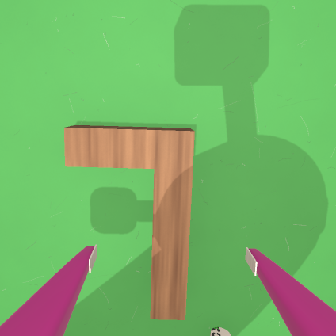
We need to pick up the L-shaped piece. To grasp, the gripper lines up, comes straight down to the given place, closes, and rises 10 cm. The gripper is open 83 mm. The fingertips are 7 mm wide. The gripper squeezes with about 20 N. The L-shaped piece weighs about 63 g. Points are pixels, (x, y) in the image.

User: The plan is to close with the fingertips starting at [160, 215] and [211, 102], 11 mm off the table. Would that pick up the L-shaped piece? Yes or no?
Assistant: No
